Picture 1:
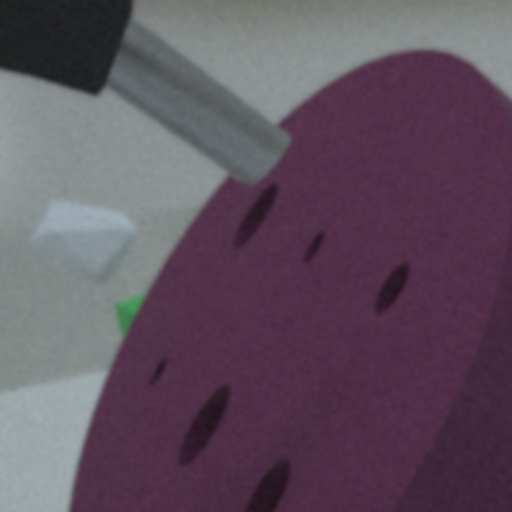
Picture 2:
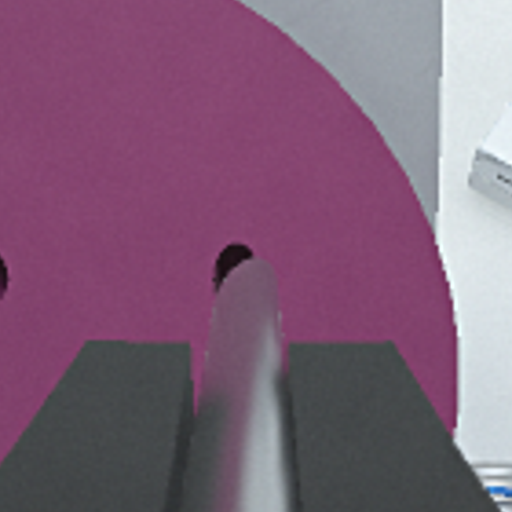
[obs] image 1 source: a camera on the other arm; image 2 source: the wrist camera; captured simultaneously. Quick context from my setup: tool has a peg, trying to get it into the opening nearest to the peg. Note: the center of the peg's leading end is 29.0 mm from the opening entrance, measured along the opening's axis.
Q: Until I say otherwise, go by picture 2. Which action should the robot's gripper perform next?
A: Swing the peg's tail end 2.7° away from the camera, pivoting on its tip. Turn it 21.0° counterclockwise, as seen from its tail end. Move the peg 1 mm left and 6 mm away from the camera. Then slide it straight in.
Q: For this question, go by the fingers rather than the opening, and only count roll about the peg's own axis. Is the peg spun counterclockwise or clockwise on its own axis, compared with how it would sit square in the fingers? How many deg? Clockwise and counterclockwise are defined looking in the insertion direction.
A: Clockwise, 21.0°
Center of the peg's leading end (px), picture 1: (268, 160)
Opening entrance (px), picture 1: (391, 288)
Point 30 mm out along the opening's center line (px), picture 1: (235, 193)
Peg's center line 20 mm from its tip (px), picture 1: (145, 72)
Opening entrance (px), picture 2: (236, 280)
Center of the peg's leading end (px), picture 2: (244, 305)
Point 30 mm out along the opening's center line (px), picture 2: (233, 370)
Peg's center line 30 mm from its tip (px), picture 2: (239, 431)
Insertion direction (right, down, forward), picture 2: [-0.01, -0.11, 0.99]
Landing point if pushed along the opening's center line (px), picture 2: (245, 232)
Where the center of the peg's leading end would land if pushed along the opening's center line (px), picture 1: (415, 256)
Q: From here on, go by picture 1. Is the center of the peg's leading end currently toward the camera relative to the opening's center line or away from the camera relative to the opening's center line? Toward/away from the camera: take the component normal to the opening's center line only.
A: Toward
